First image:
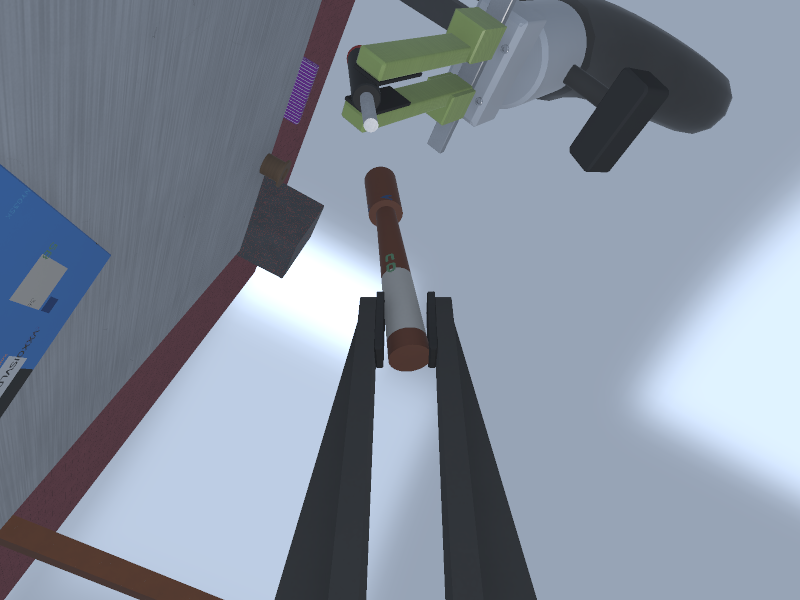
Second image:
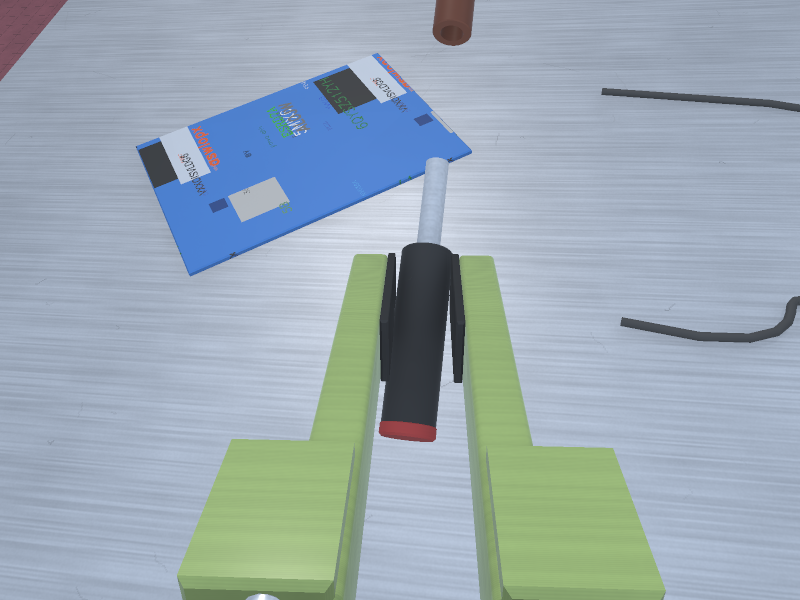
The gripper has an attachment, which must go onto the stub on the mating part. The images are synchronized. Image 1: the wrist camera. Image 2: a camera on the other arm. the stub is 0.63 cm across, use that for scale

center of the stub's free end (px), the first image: (370, 125)
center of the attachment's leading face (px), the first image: (380, 180)
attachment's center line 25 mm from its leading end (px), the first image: (386, 221)
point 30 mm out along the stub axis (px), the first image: (377, 161)
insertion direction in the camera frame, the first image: [-0.13, -0.72, 0.68]
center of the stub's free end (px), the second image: (437, 163)
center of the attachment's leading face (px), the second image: (451, 33)
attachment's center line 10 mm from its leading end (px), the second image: (454, 5)
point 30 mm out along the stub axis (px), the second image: (447, 70)
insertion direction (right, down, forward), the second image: [-0.12, 0.95, -0.28]
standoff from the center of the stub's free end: 42.9 mm
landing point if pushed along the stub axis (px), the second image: (437, 163)
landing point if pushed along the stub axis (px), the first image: (370, 125)
